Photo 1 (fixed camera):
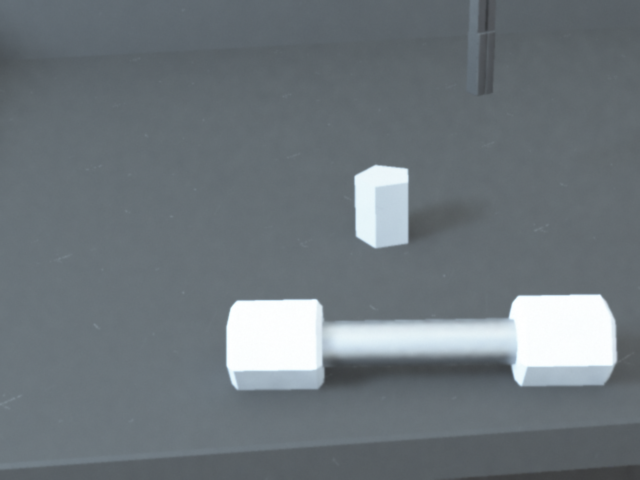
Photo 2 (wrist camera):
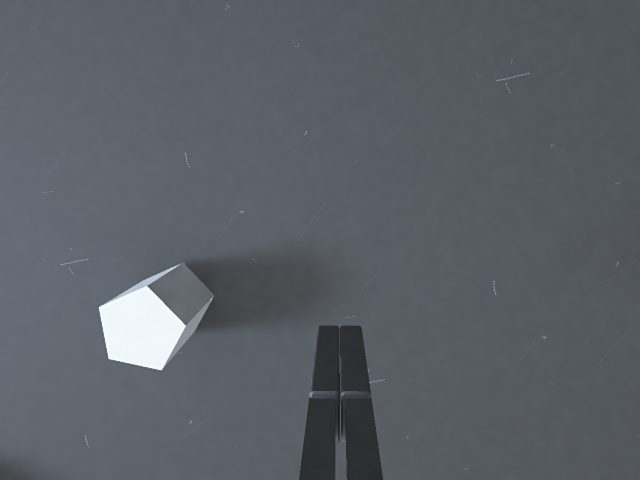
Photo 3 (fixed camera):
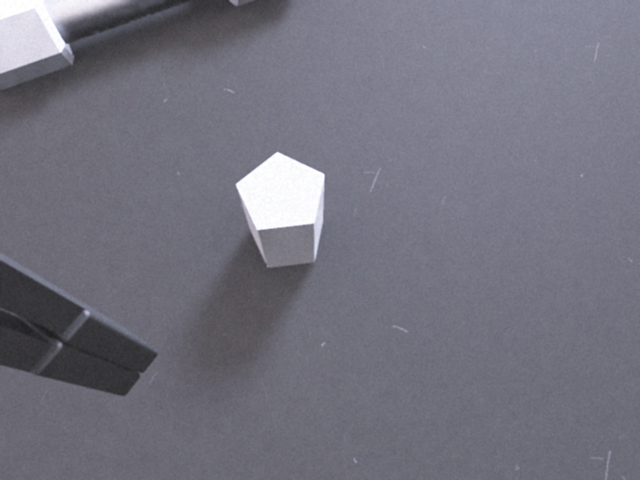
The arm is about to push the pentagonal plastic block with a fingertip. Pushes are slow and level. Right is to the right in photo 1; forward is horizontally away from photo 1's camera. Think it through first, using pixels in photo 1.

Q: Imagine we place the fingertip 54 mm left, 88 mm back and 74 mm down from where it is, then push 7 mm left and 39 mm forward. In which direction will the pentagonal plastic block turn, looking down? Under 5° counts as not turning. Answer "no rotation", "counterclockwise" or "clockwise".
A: Center of mass: (384, 206)
Path: (412, 247) to (397, 221)
Looking along the push, its line passes 8 mm right of the center of mass.
Pushing on the right turns it counterclockwise.
Answer: counterclockwise
